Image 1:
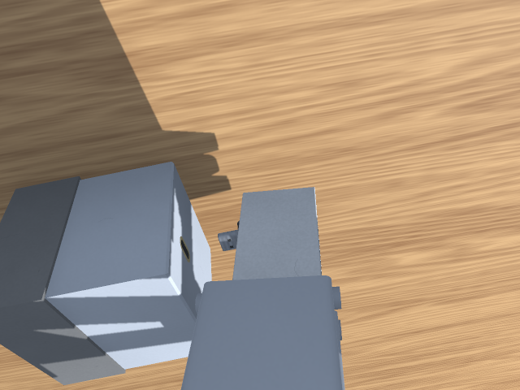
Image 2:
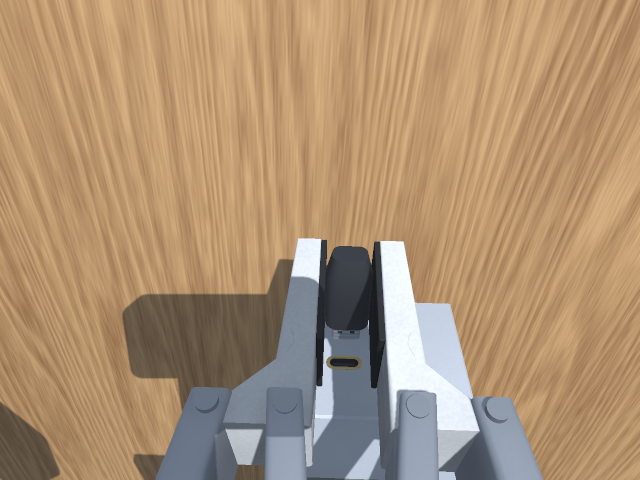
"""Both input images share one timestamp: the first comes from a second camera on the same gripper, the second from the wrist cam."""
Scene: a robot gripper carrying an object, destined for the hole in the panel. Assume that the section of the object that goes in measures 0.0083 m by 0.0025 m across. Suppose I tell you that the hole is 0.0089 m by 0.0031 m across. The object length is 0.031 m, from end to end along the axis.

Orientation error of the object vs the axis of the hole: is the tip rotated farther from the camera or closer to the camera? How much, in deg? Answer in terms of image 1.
0°
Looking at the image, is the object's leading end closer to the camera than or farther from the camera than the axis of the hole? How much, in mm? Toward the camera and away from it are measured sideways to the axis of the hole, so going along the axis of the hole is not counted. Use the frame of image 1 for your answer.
0.0 mm
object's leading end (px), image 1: [220, 242]
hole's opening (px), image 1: [185, 249]
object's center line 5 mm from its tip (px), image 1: [235, 239]
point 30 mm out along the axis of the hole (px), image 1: [273, 231]
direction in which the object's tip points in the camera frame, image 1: [-0.98, 0.20, 0.01]
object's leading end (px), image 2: [345, 336]
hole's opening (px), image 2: [344, 362]
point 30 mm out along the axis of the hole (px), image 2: [348, 291]
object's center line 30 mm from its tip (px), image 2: [350, 257]
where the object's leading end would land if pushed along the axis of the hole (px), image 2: [344, 362]
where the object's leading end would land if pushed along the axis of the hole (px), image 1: [185, 249]
